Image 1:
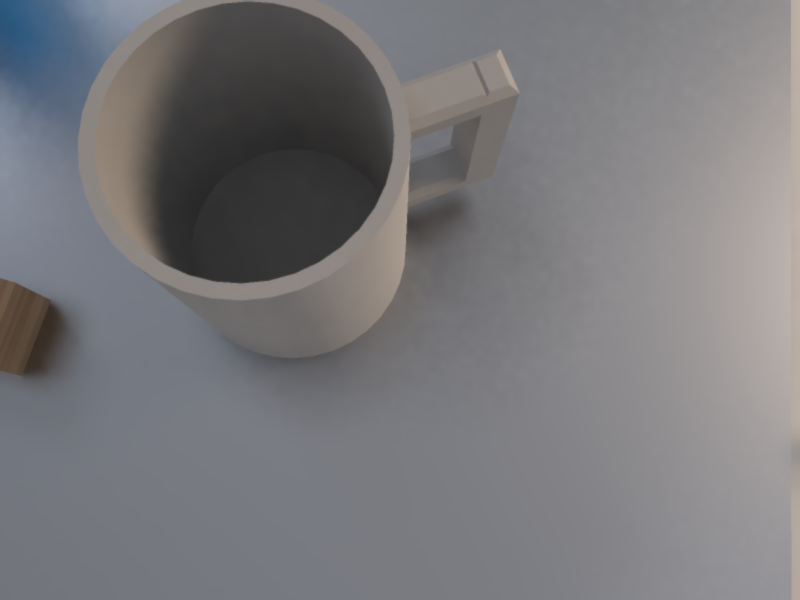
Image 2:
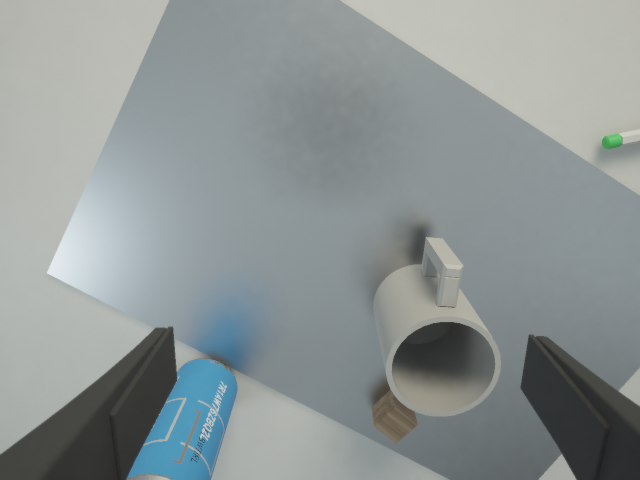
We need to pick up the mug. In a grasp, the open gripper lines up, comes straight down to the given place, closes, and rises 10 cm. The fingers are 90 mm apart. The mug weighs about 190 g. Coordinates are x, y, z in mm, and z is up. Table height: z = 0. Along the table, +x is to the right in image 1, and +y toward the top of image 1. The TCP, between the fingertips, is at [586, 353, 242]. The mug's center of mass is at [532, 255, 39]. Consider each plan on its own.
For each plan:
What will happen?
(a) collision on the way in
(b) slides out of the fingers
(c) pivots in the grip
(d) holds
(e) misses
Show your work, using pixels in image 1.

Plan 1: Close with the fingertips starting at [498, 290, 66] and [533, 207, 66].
Open fingertips: [151, 32] and [284, 364]
Their height above the table: 66 mm
Way in: clear.
The fingers overlap it by 24 mm from their tips.
Width at the pads: 68 mm
Once gripped, the pads press on it head-on.
Weight: about 190 g
Center of mass: [300, 202], 18 mm horizontally from the middle of where it's gripped
The pads can hold that.
Answer: d

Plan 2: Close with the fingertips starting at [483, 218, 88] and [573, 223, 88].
Open fingertips: [27, 298] and [464, 275]
Their height above the table: 88 mm
Way in: clear.
The fingers overlap it by 2 mm from their tips.
They meet a corner or a slope.
That's too steep for friction to hold.
Answer: b

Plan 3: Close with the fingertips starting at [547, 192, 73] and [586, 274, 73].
Open fingertips: [343, 428] and [512, 82]
Their height above the table: 73 mm
Way in: a finger hits the mug at [491, 57].
Answer: a
